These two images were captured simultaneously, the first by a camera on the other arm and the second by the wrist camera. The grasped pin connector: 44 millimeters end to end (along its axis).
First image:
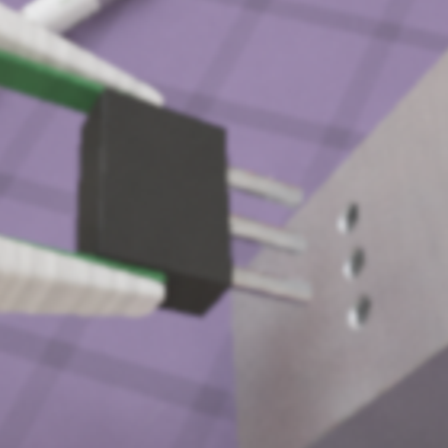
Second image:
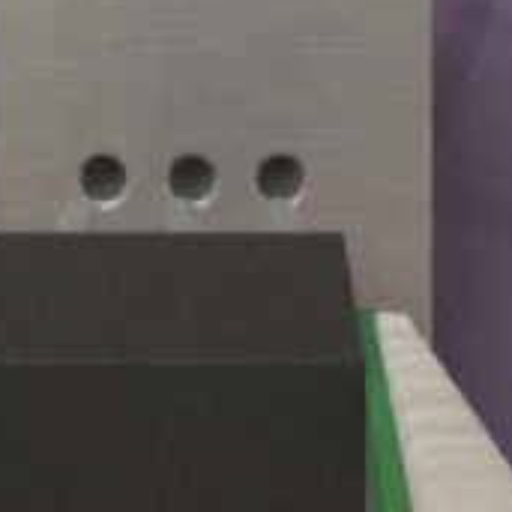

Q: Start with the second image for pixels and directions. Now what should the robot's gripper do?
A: It's lined up and straight, so push it straight in.

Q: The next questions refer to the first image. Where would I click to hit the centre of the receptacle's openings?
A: [354, 263]

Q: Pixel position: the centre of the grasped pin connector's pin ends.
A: [301, 245]

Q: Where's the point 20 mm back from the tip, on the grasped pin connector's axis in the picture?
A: [211, 220]

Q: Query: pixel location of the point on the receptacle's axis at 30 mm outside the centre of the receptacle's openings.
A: [226, 227]

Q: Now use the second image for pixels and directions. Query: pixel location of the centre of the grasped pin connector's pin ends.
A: [180, 217]

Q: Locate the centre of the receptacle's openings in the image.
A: [191, 180]

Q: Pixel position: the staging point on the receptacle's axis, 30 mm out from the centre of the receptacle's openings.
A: [169, 287]

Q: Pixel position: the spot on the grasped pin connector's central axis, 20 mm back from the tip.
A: [164, 297]

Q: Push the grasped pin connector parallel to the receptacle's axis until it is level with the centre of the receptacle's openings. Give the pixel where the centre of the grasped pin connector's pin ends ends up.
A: [189, 176]

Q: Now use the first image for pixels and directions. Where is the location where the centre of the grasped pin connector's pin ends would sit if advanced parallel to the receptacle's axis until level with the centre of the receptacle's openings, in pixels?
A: [355, 260]
